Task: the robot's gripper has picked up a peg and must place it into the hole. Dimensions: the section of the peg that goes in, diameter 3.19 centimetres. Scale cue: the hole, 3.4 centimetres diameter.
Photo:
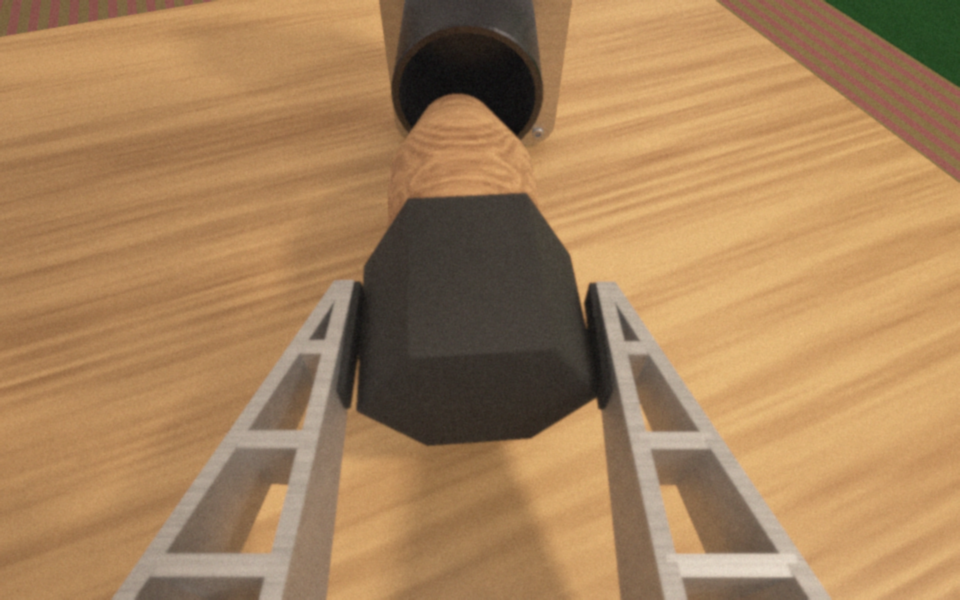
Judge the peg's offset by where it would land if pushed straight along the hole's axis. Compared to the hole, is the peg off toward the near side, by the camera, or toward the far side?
Toward the far side, 1.6 mm.
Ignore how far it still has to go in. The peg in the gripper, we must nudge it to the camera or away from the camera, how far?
To the camera, 1.6 mm.
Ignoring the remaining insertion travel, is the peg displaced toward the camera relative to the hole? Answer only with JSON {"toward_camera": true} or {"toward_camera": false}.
{"toward_camera": false}
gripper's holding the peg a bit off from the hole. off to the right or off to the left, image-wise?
to the left
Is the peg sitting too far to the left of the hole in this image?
Yes
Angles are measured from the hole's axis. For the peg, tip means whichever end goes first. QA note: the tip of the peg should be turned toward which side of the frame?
Right
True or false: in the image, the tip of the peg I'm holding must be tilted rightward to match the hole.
True
